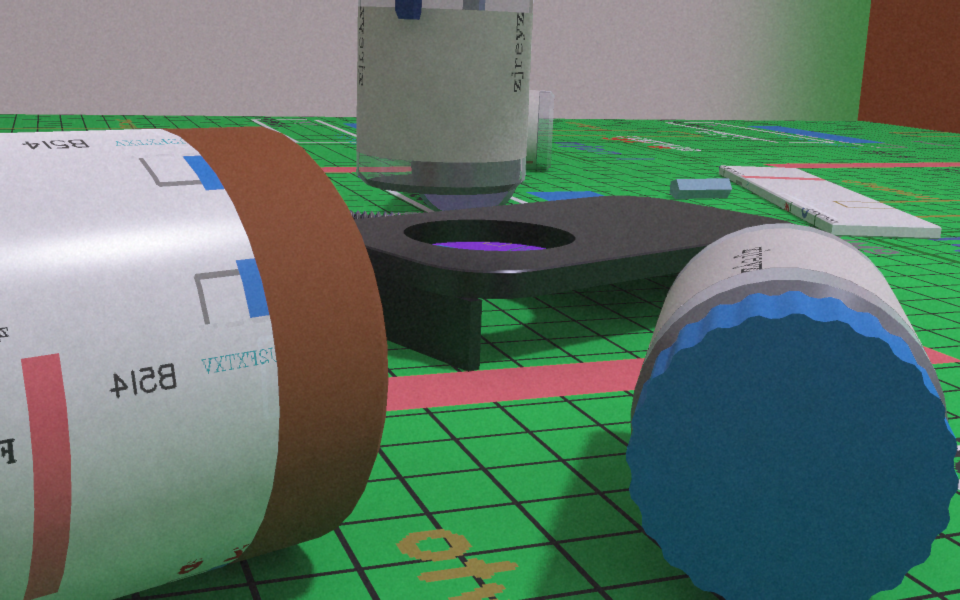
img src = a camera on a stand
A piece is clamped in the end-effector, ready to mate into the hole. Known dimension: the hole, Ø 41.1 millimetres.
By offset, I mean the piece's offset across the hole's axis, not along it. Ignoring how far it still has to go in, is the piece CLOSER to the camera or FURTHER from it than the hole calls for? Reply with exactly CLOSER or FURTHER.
CLOSER

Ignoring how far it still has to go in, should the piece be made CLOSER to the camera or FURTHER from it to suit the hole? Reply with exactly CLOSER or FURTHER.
FURTHER
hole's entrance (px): [489, 234]
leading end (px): [440, 183]
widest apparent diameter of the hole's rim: 172 px
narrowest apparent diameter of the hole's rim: 30 px
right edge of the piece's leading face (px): [515, 186]
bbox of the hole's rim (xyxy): [403, 219, 574, 250]
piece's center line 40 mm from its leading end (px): [445, 6]
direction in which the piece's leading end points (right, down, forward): [-0.04, 0.97, 0.23]
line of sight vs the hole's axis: 80 deg
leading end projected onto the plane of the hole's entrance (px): [439, 234]
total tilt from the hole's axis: 0 deg
